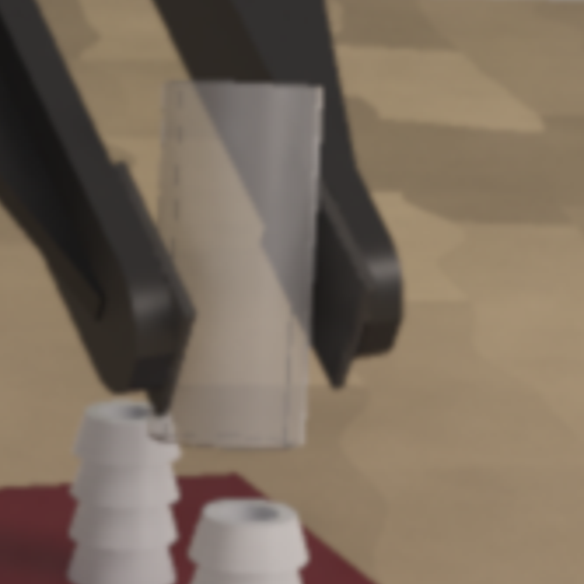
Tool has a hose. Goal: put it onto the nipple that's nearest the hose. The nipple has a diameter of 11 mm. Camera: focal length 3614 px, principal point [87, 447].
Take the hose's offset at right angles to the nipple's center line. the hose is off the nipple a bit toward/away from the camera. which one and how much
away, 5.6 mm
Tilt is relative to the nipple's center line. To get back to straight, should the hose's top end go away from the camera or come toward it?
Toward
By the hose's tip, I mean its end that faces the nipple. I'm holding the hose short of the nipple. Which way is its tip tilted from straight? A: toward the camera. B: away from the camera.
A
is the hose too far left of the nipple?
yes
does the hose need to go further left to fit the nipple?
no
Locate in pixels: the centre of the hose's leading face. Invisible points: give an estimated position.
[225, 441]
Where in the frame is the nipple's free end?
[250, 512]
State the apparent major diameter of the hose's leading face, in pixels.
156 px
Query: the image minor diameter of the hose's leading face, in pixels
14 px
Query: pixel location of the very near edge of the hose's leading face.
[224, 448]
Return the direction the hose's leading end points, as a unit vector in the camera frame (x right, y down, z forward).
[-0.04, 0.99, 0.09]
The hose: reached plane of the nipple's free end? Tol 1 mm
No
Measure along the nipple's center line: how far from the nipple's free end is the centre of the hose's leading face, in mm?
5.1 mm
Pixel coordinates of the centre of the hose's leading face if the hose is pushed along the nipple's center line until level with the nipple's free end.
[223, 494]
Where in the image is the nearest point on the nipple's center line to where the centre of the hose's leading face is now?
[252, 459]
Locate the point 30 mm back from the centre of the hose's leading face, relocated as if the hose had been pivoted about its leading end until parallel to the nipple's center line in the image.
[239, 126]
